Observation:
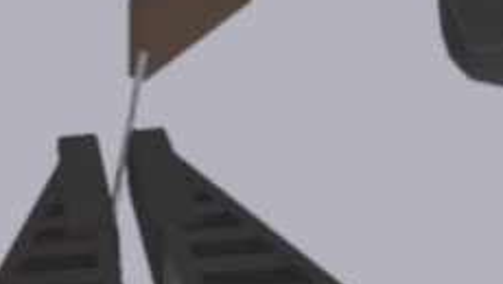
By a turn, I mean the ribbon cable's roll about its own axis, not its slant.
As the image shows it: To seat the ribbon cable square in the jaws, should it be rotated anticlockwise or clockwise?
Anticlockwise
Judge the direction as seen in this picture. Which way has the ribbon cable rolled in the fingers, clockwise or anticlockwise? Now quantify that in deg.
Clockwise, 8 degrees
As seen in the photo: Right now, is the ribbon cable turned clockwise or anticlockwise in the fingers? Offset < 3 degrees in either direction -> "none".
Clockwise
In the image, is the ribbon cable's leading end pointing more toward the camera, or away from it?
Away
